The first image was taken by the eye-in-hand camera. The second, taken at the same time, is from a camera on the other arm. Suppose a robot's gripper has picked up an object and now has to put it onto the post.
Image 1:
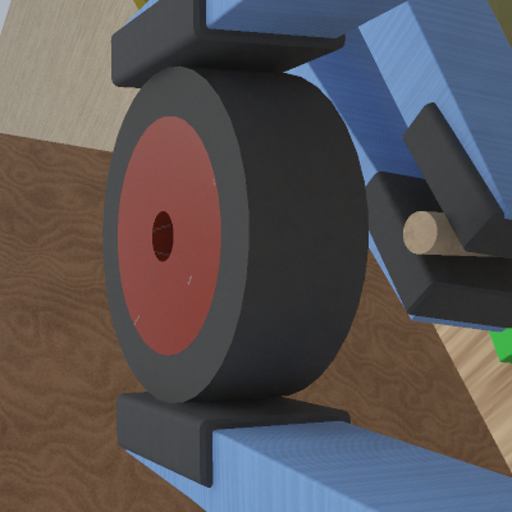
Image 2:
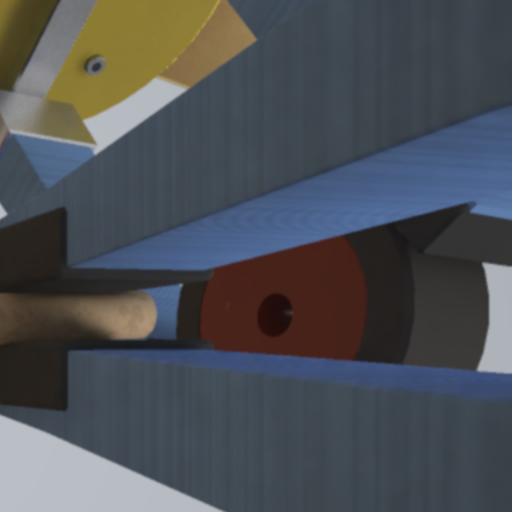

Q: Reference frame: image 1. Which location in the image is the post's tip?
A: (419, 232)
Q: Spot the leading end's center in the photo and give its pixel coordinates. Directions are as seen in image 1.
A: (268, 236)
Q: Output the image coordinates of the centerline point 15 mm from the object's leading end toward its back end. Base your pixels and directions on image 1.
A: (165, 236)
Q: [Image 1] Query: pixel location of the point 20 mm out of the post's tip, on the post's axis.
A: (309, 227)
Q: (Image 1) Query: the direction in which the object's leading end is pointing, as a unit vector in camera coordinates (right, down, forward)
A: [0.96, -0.01, 0.29]
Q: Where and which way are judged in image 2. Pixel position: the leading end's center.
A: (274, 315)
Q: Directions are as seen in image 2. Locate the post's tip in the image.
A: (139, 314)
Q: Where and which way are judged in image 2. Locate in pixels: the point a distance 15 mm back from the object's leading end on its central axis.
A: (346, 322)
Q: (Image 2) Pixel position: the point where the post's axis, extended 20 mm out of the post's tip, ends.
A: (247, 311)
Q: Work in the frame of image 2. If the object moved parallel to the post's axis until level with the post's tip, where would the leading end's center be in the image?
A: (132, 320)
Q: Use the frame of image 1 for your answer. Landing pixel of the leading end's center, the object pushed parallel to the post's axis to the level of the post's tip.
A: (421, 243)
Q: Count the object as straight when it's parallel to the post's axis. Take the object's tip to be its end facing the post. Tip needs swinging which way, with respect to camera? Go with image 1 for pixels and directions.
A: Away from the camera.
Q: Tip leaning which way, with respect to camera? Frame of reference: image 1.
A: Toward the camera.
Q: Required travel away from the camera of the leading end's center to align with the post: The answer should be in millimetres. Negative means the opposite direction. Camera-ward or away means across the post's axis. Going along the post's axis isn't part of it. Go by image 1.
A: 0.5
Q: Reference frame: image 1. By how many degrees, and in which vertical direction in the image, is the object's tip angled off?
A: 2.2° up
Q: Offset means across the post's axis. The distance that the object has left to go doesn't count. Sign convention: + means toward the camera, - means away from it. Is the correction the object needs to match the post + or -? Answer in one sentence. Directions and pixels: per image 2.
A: The correction is +.
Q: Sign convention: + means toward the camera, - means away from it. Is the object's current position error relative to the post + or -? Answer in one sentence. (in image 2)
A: The error is -.
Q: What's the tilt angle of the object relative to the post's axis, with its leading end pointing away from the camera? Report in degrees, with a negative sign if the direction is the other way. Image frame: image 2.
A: 2.8
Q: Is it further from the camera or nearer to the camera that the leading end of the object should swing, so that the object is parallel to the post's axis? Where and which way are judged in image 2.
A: nearer
